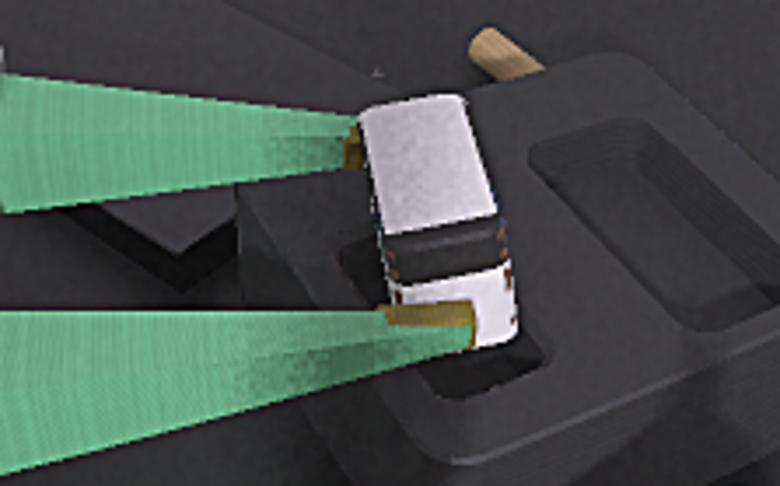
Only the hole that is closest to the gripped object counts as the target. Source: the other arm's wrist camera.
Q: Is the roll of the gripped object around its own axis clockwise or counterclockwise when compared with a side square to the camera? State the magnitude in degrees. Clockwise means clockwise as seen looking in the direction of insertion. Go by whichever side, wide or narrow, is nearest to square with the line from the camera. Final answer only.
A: Counterclockwise, 3.4°
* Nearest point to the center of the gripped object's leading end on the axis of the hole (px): (438, 278)
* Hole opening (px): (437, 297)

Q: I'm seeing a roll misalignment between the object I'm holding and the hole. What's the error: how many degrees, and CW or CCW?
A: 19.6° CW

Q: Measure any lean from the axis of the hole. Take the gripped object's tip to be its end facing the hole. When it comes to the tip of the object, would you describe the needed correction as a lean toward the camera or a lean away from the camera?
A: Away

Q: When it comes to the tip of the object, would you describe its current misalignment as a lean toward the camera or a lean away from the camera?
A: Toward

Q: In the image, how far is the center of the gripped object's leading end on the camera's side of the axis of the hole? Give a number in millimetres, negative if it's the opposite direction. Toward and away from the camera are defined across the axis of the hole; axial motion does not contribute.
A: -1.1
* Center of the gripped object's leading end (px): (443, 274)
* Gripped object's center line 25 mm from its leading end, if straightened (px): (448, 170)

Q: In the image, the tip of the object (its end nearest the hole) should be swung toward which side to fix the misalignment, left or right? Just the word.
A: left

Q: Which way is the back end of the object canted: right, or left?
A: It's canted left.
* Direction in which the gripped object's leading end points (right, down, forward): [0.06, 0.85, 0.53]
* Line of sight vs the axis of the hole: 46.6°
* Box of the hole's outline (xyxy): [328, 208, 554, 398]
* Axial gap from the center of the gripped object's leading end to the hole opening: 5.0 mm
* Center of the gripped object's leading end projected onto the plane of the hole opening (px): (442, 294)
